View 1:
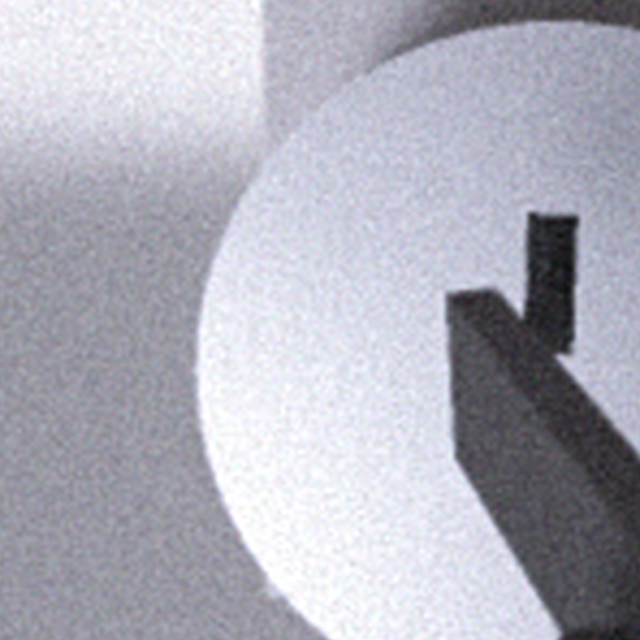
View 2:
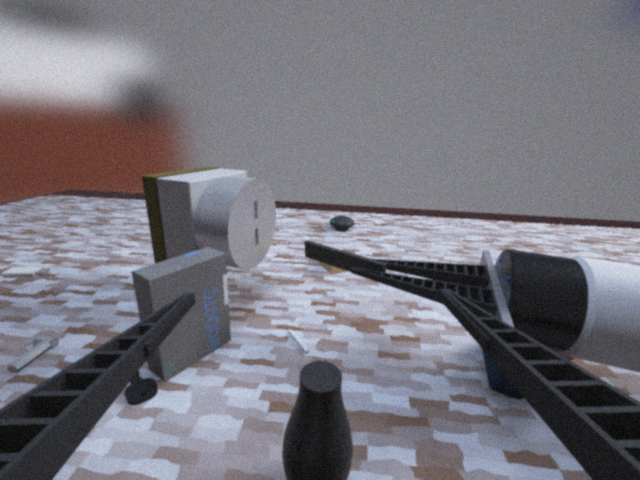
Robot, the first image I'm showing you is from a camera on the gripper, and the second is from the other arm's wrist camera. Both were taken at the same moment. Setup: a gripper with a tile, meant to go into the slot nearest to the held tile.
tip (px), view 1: (474, 372)
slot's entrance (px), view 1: (550, 284)
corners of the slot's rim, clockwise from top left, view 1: (527, 212), (578, 215), (573, 356), (522, 353)
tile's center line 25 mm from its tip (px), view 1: (537, 460)
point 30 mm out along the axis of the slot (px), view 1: (527, 350)
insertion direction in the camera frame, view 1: [-0.01, -0.26, 0.96]
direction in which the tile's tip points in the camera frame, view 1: [-0.35, -0.28, 0.89]
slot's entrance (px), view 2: (256, 236)
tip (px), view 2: (306, 248)
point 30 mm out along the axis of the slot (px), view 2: (282, 240)
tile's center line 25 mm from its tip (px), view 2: (324, 254)
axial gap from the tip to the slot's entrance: 56 mm
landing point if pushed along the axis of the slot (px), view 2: (258, 240)
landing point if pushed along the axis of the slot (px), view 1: (530, 244)
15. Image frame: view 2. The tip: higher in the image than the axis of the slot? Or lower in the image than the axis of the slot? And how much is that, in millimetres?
4 mm lower
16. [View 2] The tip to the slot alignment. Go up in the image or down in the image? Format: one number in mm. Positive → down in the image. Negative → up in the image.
-4
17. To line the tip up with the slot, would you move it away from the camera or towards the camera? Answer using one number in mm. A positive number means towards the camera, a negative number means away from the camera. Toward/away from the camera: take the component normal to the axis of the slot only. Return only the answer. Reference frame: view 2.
4
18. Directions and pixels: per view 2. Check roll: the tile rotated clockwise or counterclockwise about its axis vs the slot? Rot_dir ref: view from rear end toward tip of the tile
counterclockwise
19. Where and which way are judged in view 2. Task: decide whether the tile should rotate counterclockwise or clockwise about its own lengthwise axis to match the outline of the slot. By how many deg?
4° clockwise
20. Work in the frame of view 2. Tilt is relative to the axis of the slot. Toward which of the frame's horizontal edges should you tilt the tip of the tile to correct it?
Toward the bottom edge
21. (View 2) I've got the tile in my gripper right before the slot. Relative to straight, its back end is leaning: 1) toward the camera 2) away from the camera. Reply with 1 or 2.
1
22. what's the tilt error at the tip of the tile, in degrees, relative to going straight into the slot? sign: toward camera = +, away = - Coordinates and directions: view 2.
-19°
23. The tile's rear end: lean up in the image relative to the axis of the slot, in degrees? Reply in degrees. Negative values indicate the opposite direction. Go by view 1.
-2
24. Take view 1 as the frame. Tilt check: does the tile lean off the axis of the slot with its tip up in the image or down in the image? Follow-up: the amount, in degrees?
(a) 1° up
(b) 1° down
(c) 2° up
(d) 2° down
c
